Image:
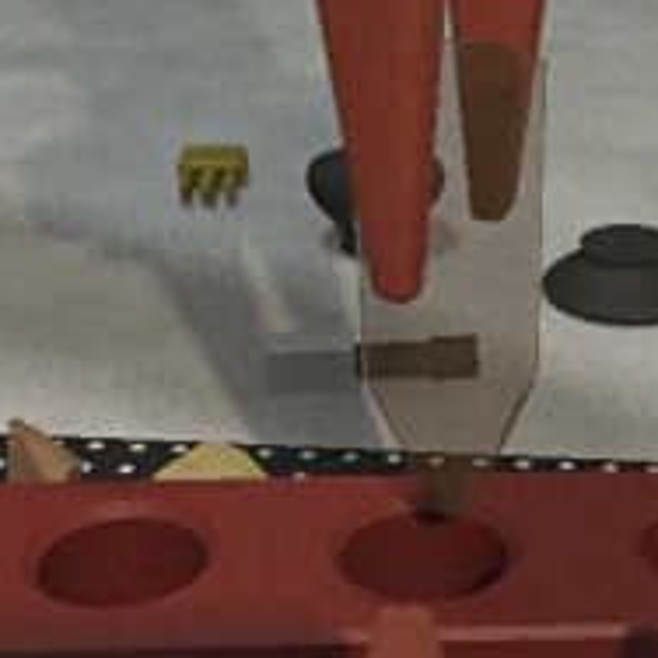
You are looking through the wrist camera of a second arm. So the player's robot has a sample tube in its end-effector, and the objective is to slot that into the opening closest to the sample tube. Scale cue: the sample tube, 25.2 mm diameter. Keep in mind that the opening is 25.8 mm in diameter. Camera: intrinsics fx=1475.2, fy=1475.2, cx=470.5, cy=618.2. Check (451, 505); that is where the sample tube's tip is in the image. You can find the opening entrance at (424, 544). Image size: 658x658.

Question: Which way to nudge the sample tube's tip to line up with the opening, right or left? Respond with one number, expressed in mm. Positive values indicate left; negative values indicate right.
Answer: 4.2

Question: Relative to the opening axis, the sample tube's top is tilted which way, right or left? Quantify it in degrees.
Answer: 0.1° left

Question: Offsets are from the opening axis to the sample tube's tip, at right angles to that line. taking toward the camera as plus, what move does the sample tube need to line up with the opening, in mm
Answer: +3.1 mm

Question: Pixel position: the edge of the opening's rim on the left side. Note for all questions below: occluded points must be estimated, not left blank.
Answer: (340, 545)

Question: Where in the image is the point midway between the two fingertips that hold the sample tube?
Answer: (448, 253)

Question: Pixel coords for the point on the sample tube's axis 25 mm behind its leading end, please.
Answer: (450, 355)

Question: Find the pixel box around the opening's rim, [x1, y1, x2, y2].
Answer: [341, 500, 508, 593]

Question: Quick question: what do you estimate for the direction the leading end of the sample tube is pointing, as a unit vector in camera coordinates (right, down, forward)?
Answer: [0.00, 0.81, 0.59]

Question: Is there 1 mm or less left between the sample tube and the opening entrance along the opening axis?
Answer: No

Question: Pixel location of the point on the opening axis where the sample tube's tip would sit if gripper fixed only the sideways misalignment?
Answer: (424, 516)

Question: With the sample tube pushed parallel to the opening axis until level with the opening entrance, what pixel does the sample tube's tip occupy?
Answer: (452, 533)
